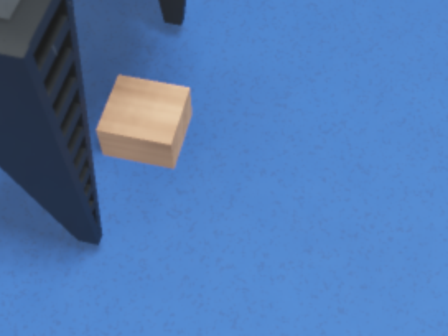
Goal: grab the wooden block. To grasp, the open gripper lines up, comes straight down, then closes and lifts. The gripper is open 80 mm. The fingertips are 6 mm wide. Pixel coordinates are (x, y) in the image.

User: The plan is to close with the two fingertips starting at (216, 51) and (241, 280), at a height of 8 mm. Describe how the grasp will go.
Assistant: The fingers miss it, and close on air.
